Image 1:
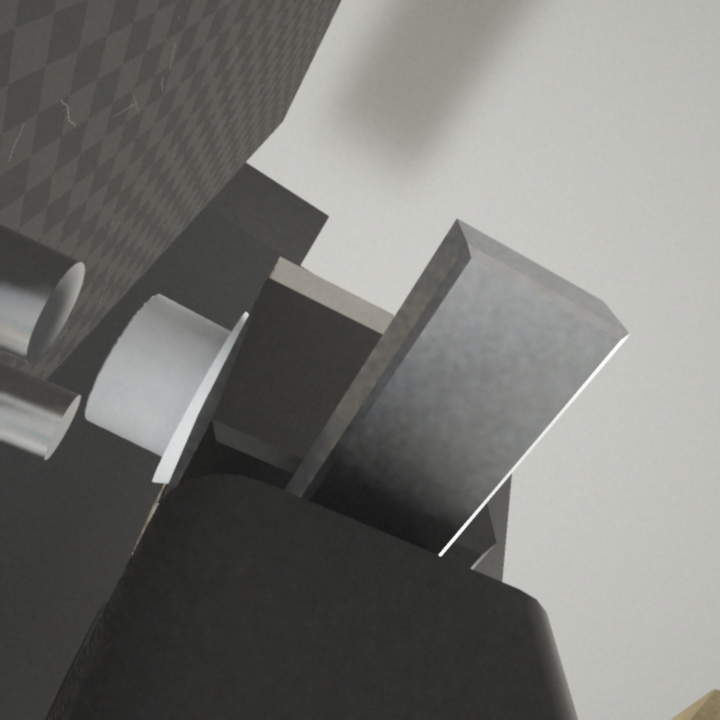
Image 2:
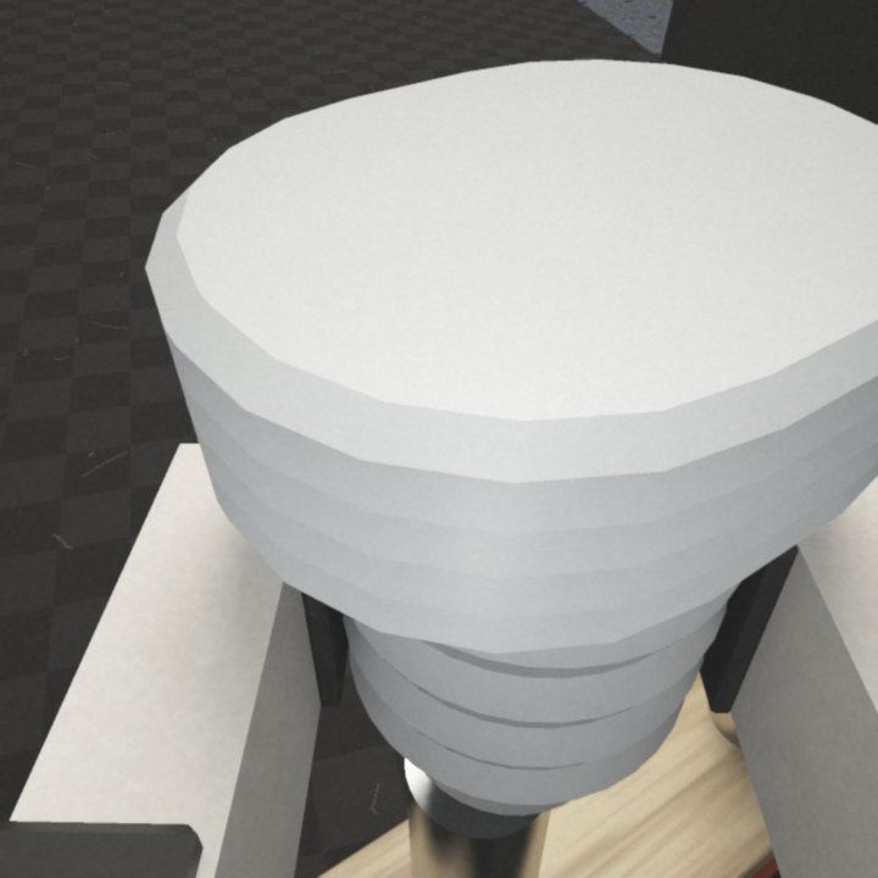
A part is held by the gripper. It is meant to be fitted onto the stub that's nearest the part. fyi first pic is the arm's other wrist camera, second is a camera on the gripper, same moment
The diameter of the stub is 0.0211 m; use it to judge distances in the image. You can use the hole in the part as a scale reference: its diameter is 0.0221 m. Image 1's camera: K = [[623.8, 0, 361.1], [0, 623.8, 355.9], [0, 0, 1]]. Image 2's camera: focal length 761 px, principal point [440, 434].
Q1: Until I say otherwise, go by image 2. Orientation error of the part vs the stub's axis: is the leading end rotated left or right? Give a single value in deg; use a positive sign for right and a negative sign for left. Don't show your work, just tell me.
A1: -1
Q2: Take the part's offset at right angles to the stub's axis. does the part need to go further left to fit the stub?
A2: yes
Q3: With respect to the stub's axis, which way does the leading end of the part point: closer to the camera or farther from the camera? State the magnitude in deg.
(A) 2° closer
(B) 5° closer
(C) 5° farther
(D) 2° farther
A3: C
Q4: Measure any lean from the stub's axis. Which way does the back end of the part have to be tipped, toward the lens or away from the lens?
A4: Away from the lens
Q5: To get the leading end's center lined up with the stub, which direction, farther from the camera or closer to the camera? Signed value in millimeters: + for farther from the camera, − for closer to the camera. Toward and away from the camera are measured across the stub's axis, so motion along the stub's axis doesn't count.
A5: -0.5
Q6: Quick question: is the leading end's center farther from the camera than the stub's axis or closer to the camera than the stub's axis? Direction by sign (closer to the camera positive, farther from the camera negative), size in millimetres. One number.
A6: -0.5
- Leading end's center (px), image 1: [124, 356]
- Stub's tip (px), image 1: [57, 312]
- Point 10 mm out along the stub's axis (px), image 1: [108, 335]
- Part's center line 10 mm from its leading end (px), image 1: [171, 379]
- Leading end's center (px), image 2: [508, 701]
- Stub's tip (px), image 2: [481, 759]
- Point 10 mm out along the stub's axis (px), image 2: [483, 720]
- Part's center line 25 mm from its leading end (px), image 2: [522, 586]
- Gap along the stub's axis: 14.1 mm
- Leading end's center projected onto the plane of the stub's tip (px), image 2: [502, 758]
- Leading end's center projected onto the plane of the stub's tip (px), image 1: [53, 324]
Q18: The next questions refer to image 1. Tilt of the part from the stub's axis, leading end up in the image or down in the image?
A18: Up
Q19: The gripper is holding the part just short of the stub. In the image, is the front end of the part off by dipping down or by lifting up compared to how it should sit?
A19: up
